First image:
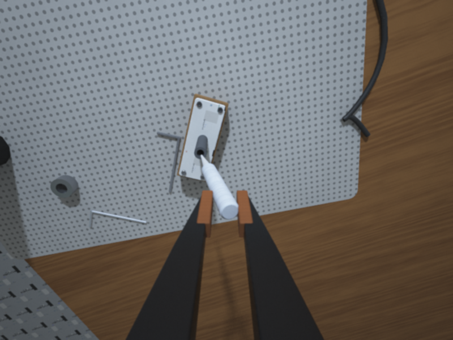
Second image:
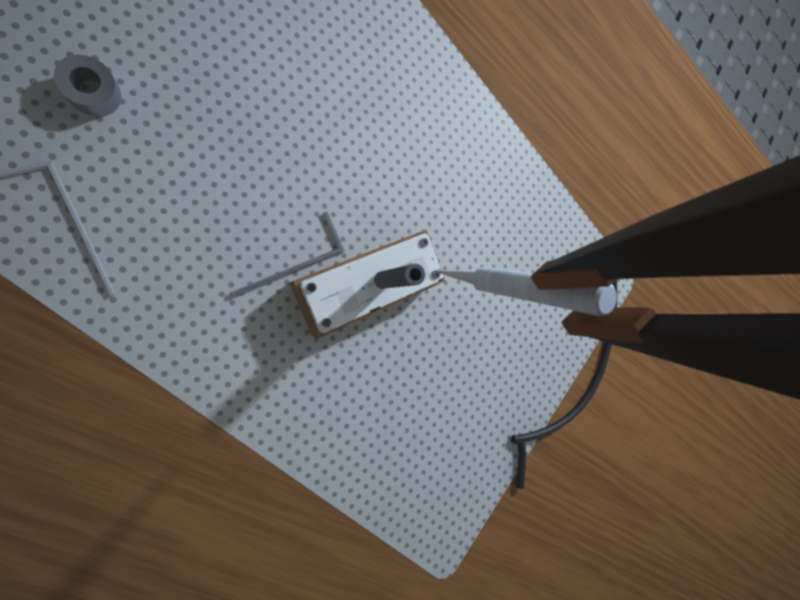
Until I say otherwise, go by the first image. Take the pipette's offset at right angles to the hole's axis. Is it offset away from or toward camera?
Toward
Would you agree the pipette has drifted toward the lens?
Yes
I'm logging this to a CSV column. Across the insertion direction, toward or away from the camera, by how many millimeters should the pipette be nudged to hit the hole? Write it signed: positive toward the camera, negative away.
-3.5
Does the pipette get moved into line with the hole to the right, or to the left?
left
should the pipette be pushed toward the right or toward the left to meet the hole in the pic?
toward the left
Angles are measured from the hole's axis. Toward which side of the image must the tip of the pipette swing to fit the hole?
Right
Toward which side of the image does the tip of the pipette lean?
Left
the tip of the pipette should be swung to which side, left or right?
right
